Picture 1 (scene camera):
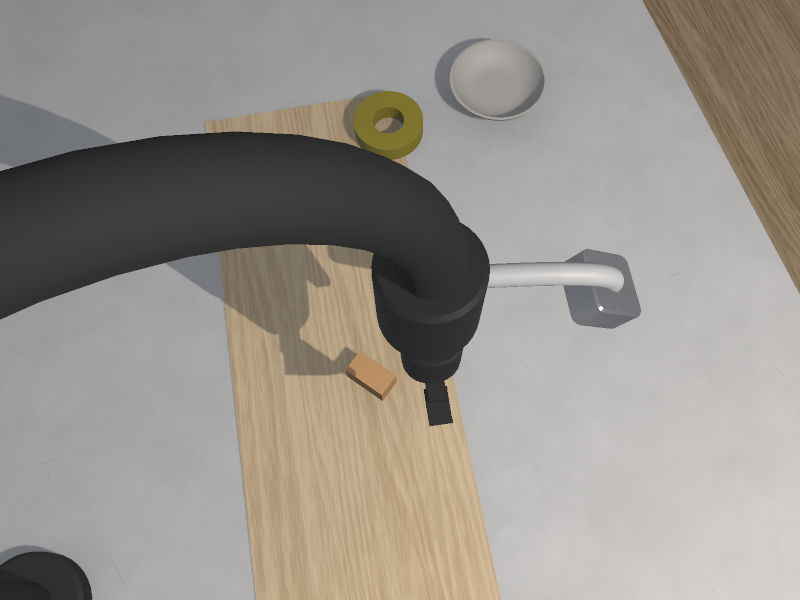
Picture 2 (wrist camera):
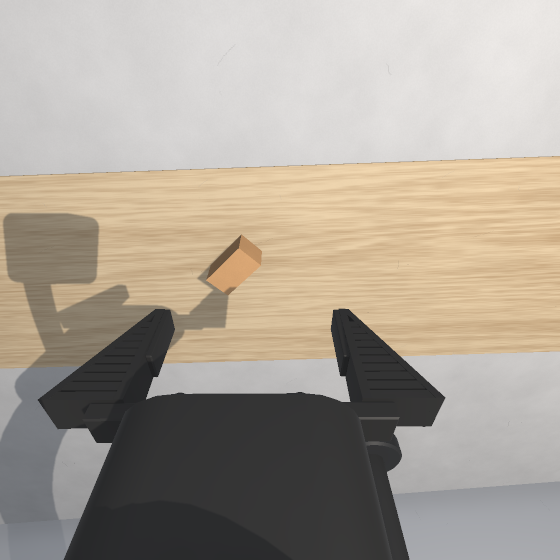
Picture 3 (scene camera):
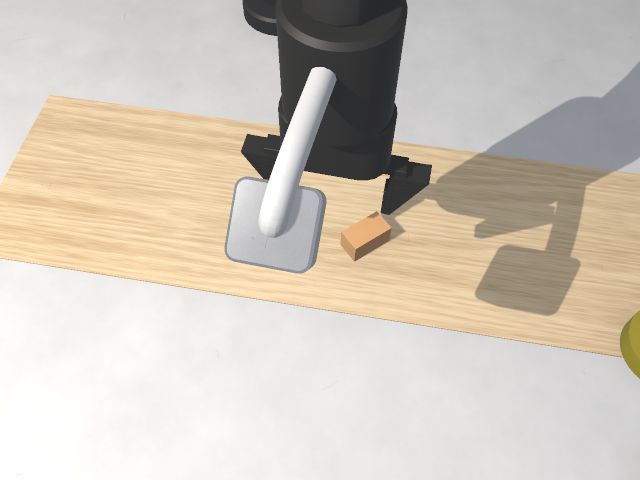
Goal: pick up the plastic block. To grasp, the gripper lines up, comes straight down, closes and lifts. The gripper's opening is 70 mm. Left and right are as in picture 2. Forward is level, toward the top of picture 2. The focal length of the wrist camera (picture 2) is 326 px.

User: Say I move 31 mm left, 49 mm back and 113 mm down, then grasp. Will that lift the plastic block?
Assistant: Yes

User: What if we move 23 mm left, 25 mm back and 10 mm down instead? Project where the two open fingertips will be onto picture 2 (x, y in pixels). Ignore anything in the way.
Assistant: (142, 342) and (279, 341)

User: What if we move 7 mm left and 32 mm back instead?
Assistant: (171, 367) and (312, 367)

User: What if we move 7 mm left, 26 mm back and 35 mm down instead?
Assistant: (184, 312) and (306, 312)

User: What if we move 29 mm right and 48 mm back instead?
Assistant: (245, 387) and (378, 387)

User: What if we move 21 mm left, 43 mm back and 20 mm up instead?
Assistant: (134, 417) and (284, 416)

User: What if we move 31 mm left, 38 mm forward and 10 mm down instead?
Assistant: (82, 231) and (259, 231)

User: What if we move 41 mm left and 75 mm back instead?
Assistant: (125, 418) and (248, 417)

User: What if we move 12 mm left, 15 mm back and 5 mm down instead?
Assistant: (156, 336) and (302, 335)
